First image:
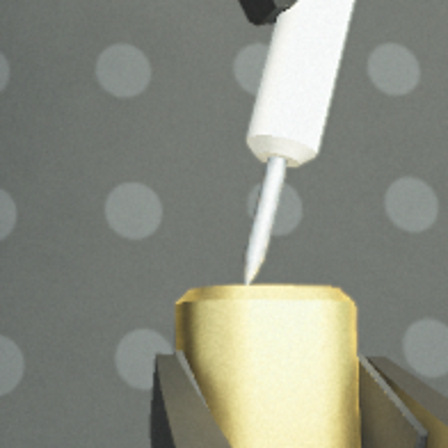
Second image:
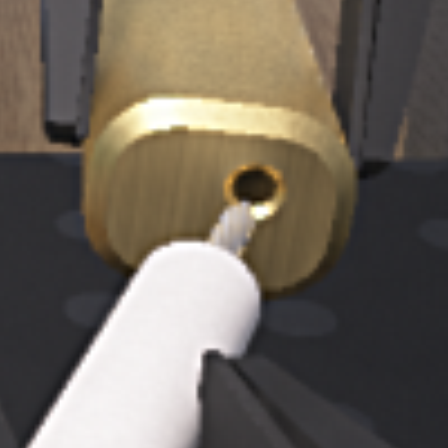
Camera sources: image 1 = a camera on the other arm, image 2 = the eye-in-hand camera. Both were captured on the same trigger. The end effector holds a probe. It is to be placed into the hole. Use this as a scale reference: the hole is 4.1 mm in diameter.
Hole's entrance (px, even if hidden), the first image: (246, 288)
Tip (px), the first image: (246, 285)
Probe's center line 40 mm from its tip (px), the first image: (307, 38)
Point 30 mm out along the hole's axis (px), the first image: (240, 90)
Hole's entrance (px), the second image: (254, 190)
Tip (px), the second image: (248, 202)
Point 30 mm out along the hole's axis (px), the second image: (288, 338)
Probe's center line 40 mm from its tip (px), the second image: (145, 393)
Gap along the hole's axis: 1 mm
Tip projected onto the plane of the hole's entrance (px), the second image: (248, 200)
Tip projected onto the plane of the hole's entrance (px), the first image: (246, 289)
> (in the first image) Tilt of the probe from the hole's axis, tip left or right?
Left
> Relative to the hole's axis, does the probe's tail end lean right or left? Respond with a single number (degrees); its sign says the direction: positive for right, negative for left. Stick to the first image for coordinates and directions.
15
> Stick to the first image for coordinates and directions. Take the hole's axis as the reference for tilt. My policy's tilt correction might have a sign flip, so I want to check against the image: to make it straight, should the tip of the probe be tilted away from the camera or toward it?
The tip should be tilted away from the camera.
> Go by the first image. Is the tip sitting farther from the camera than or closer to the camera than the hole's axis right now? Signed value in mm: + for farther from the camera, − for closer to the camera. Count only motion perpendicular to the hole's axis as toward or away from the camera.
1
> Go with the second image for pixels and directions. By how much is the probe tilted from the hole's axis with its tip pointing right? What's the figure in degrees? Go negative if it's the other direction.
15
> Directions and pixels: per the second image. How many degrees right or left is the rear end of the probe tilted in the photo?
15° left.
